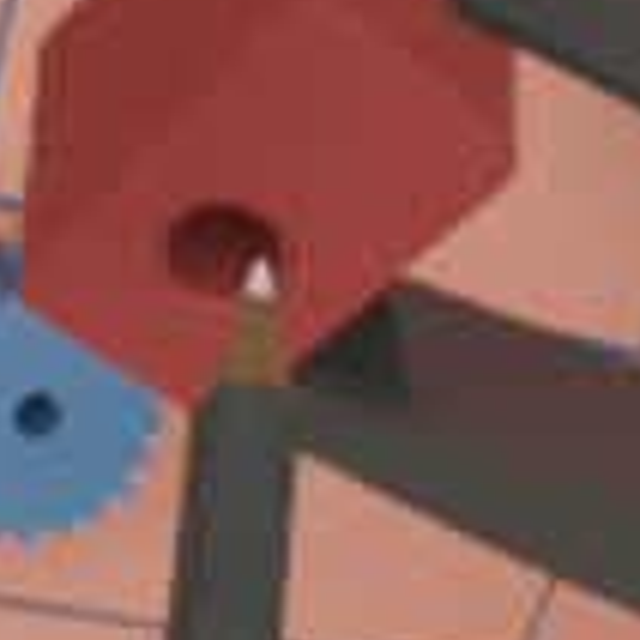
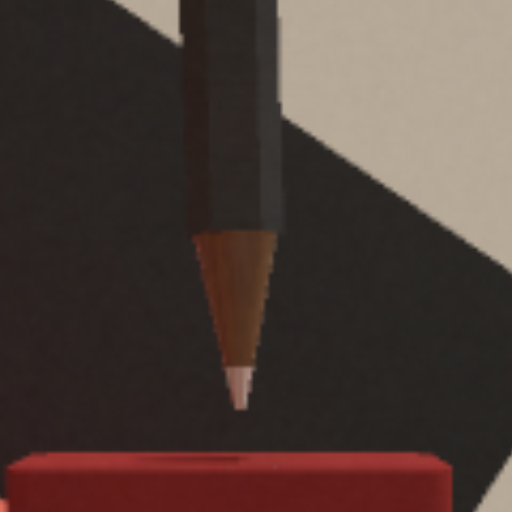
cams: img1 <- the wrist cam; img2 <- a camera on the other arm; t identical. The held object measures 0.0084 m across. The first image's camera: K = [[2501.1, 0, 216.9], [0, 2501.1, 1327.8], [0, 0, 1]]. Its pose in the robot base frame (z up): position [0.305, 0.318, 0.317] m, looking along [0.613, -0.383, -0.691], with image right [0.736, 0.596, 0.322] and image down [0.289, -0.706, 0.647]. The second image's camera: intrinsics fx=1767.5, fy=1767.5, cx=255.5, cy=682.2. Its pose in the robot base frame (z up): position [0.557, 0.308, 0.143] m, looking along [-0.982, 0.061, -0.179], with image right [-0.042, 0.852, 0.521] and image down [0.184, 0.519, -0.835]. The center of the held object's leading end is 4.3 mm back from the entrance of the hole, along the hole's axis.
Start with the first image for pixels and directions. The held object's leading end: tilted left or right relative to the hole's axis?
Right
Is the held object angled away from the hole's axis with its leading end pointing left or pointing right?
Right
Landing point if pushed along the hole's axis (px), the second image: (240, 459)
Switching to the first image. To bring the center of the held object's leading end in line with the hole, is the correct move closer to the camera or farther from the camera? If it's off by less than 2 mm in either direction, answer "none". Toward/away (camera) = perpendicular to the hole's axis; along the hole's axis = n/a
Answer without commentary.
Farther
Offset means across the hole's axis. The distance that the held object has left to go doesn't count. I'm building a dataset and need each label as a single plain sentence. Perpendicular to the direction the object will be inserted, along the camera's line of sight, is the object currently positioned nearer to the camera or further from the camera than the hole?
It is positioned nearer to the camera.
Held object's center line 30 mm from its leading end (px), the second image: (230, 52)
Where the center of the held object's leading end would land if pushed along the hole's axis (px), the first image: (262, 224)
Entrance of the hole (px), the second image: (185, 459)
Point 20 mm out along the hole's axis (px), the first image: (212, 462)
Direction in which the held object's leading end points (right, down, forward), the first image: [0.08, -0.92, 0.39]
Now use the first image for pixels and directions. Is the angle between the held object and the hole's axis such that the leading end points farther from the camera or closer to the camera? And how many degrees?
Farther, 0.1°
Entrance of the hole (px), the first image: (222, 261)
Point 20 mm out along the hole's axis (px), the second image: (183, 225)
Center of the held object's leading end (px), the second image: (240, 409)
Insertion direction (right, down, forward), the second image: [0.00, 0.98, 0.18]
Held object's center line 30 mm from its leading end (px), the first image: (229, 582)
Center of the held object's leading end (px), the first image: (260, 267)
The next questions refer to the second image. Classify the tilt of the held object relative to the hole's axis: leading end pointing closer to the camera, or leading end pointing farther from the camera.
Closer
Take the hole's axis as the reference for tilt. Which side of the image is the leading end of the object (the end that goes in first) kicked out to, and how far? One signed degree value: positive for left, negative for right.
-1.5°
